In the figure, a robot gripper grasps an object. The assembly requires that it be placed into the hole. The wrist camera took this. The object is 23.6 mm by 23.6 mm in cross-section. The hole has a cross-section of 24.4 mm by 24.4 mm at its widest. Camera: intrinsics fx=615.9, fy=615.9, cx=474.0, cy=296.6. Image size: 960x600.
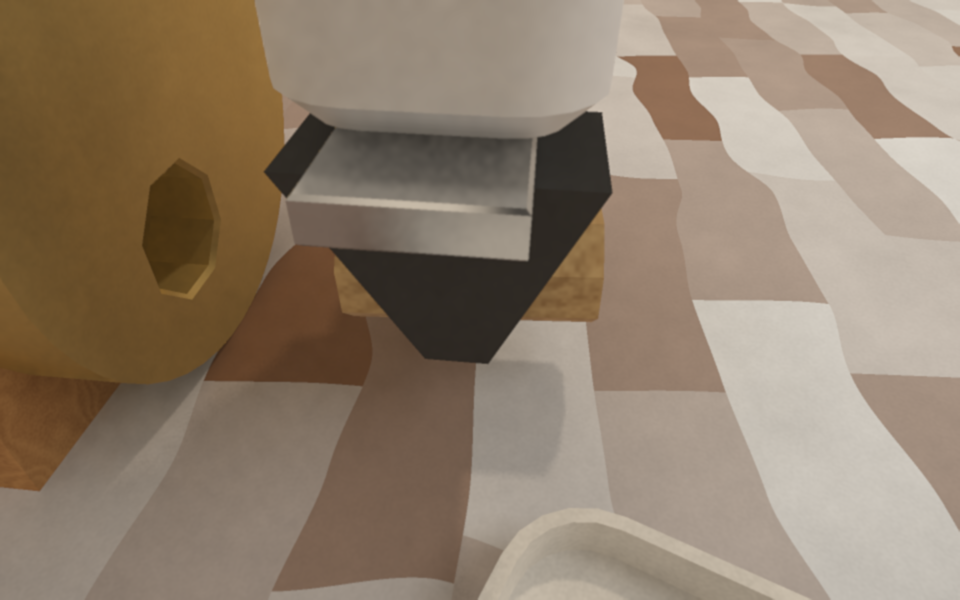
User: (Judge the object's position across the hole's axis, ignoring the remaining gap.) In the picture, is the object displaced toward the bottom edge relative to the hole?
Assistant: Yes

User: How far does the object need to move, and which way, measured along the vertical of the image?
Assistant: 2.9 mm toward the top

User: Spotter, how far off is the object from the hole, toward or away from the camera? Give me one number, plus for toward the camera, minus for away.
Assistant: -4.7 mm

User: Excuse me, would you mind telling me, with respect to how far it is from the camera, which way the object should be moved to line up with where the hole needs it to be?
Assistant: Nearer the camera

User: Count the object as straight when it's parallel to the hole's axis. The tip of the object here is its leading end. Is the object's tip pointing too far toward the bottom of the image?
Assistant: Yes

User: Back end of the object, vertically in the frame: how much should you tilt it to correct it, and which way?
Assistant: 3°, down
